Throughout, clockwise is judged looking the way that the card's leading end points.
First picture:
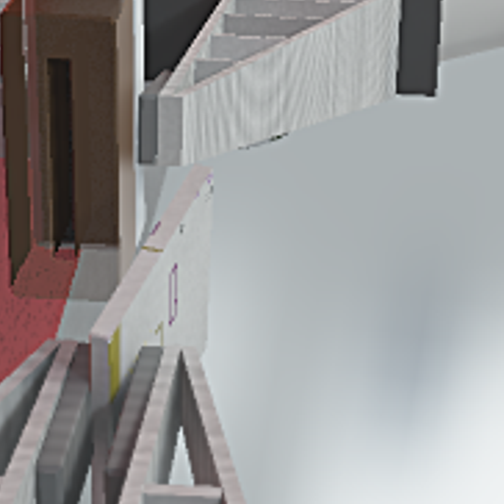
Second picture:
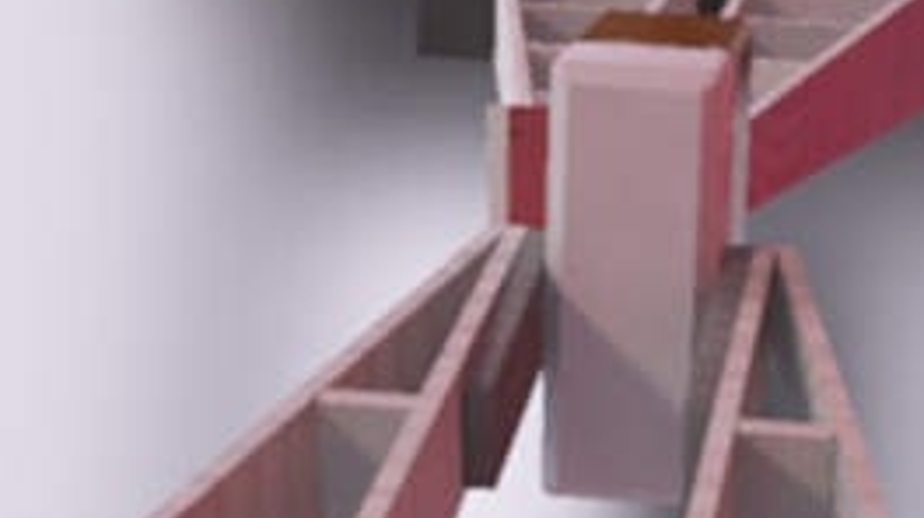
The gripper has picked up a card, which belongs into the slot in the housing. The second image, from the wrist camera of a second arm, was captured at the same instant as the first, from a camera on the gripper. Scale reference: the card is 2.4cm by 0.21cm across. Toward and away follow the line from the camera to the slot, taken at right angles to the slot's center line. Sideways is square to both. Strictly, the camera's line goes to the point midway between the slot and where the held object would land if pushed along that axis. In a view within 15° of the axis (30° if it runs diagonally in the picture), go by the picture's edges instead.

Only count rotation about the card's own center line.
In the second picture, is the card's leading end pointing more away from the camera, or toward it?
Toward
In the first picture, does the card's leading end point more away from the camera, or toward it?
Away
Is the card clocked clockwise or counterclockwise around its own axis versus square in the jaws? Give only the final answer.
Clockwise
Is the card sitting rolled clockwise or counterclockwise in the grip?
Clockwise
